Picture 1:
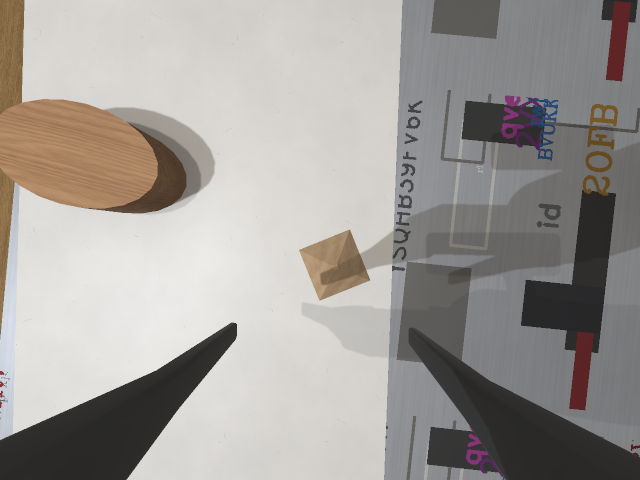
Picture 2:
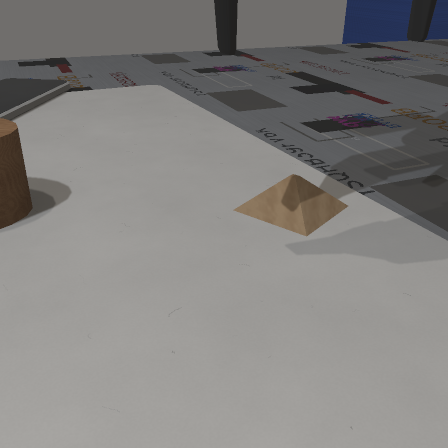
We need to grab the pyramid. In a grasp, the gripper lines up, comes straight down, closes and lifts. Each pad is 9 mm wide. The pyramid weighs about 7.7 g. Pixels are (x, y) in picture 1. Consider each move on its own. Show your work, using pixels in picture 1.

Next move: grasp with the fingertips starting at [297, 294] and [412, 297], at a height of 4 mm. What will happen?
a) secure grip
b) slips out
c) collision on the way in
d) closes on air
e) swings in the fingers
Way in: clear.
The fingers overlap it by 2 mm from their tips.
They meet a corner or a slope.
That's too steep for friction to hold.
Answer: b

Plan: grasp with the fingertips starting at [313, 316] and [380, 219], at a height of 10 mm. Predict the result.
Way in: clear.
The fingers overlap it by 7 mm from their tips.
They meet a corner or a slope.
That's too steep for friction to hold.
Answer: It slips out of the fingers as they lift.
